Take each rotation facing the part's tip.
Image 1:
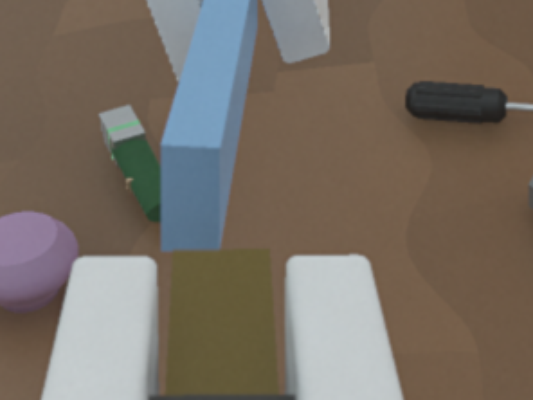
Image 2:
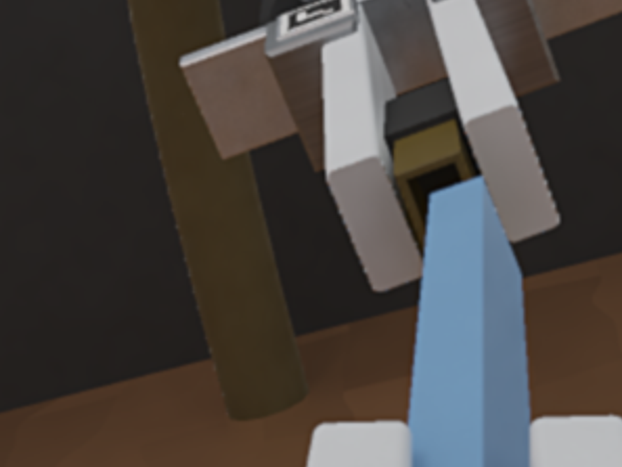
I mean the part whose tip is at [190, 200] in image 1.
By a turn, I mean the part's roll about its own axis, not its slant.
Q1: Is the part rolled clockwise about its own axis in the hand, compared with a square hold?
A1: yes

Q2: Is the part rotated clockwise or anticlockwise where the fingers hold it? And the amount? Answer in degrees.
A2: 20 degrees clockwise
